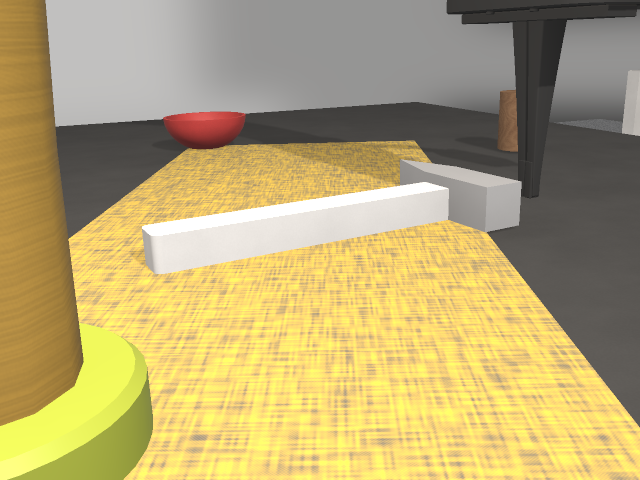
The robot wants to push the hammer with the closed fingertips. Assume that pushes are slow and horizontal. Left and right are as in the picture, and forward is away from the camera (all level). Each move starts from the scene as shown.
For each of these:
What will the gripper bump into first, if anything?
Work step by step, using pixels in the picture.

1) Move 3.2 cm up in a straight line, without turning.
Path of the gripper's tip: (527, 196) to (531, 144)
Height above the table: 0.9 cm to 4.1 cm
Nothing is in the way.
Answer: Nothing

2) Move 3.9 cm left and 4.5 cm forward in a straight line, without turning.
Path of the gripper's tip: (527, 196) to (451, 182)
Height above the table: 0.9 cm to 0.9 cm
Nothing is in the way.
Answer: Nothing
